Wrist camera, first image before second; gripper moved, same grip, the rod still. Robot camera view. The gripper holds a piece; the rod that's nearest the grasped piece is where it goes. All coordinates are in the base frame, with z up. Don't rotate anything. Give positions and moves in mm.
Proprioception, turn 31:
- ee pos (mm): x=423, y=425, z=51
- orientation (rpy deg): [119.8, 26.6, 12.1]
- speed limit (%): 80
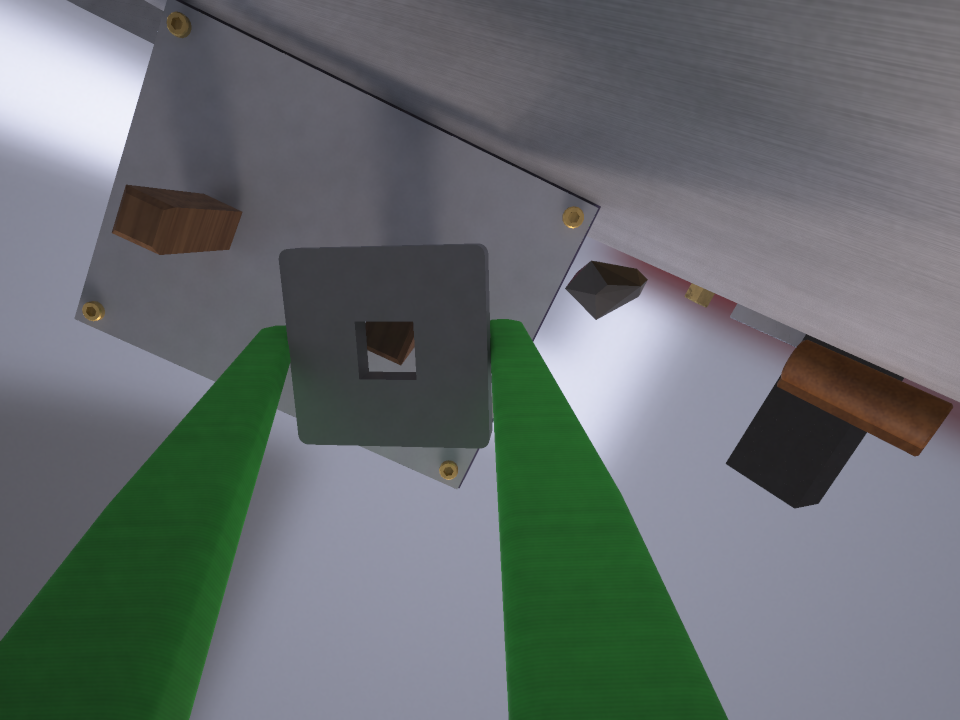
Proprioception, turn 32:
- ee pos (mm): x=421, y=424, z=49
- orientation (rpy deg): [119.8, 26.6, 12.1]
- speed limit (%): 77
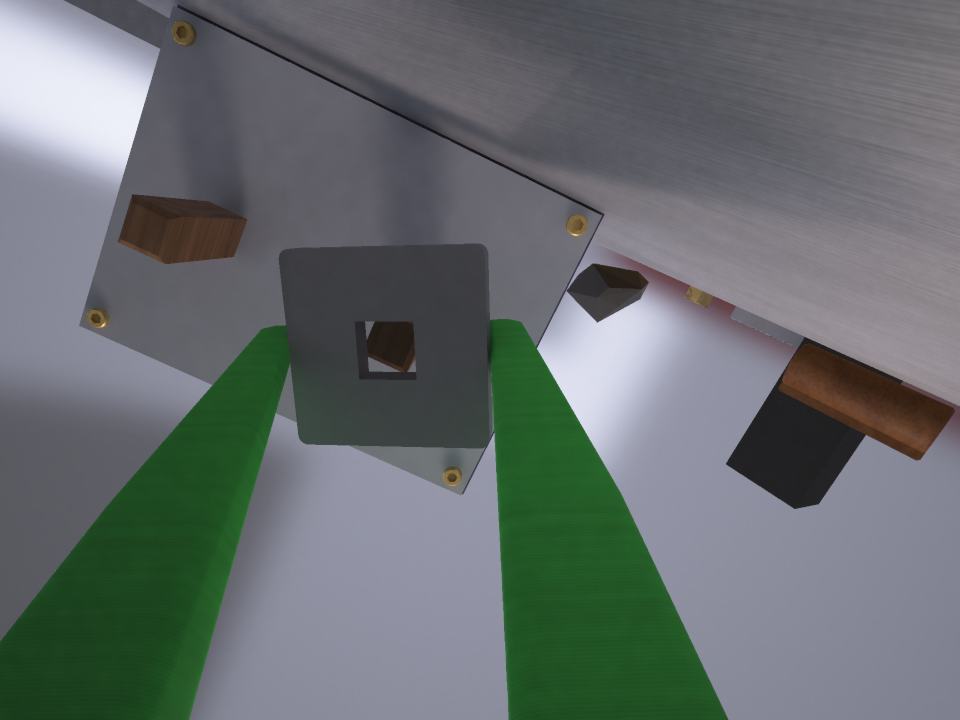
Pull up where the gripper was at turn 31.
x=423, y=425, z=51
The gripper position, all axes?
x=421, y=424, z=49
